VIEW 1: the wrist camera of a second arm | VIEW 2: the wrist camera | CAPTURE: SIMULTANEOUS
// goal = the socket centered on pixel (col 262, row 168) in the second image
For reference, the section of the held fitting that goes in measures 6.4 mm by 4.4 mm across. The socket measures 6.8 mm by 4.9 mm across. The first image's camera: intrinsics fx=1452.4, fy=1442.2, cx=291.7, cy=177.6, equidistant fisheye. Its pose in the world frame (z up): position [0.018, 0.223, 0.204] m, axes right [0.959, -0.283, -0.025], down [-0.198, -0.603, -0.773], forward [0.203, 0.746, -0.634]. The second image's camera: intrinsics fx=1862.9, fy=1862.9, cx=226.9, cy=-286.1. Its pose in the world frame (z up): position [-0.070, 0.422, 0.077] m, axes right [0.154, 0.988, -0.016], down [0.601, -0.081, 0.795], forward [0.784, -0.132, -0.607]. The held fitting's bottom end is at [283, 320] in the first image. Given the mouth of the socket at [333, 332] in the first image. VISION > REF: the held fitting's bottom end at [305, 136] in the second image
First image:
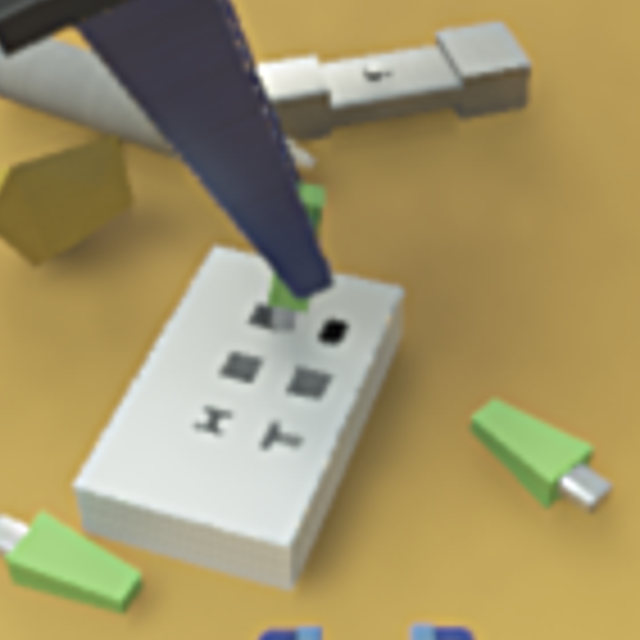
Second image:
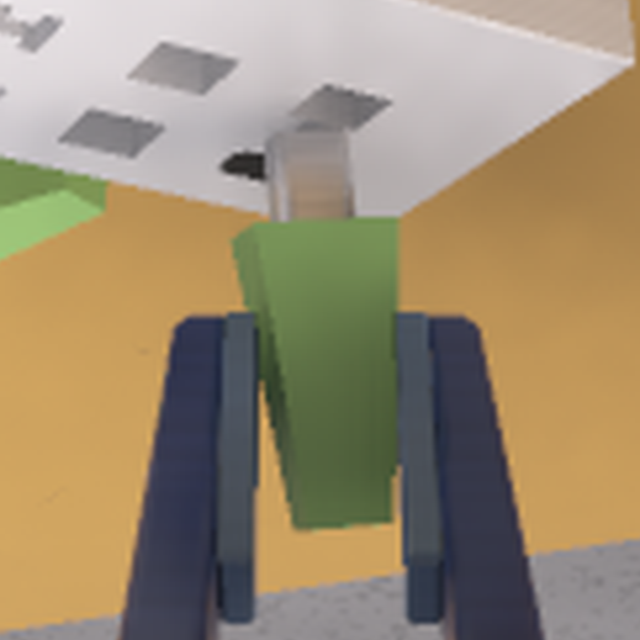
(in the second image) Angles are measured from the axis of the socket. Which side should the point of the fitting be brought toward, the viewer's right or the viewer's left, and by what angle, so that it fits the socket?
The viewer's right, 5°
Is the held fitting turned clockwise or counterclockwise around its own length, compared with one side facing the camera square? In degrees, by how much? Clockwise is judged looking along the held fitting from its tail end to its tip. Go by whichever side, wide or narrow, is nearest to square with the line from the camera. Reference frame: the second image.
Can't tell exactly from this view: probably between 22° clockwise and 9° counterclockwise. A closer look or another angle would help.
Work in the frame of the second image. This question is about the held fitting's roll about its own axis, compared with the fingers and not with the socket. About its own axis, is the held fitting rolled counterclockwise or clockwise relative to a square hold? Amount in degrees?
Hard to tell from this view: probably between 34° clockwise and 4° clockwise. I'd look again from closer, or from another side.
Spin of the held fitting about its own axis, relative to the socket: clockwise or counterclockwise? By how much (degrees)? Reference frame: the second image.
Unclear from this view: somewhere between 3° counterclockwise and 34° counterclockwise. A closer look or another angle would help.
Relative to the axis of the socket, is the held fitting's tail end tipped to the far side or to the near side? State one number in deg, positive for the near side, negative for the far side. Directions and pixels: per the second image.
-13
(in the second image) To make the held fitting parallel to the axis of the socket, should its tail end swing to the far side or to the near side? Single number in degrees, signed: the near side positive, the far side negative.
+13
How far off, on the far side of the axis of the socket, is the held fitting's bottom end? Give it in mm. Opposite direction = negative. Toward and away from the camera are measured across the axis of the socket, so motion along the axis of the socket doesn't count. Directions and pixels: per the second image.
-8.8
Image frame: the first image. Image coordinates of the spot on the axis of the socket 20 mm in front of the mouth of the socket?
[332, 252]
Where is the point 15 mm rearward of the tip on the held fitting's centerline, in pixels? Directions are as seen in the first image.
[298, 255]
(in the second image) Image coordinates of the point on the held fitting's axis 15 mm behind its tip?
[324, 336]
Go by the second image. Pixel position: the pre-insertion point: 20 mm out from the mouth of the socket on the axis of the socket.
[260, 415]
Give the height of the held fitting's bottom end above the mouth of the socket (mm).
1.2
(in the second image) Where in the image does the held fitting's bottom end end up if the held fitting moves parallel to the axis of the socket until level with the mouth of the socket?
[305, 122]
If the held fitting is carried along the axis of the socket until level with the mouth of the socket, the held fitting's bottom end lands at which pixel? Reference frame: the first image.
[283, 325]
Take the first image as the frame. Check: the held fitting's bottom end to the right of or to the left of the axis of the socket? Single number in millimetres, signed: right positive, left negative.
-9.2
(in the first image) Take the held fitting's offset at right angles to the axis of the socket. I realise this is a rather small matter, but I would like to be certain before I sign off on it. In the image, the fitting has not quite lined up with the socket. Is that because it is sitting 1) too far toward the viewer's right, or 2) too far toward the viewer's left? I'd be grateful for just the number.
2
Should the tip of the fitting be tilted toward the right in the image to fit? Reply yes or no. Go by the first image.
yes
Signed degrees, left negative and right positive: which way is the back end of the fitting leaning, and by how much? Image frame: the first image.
+12°
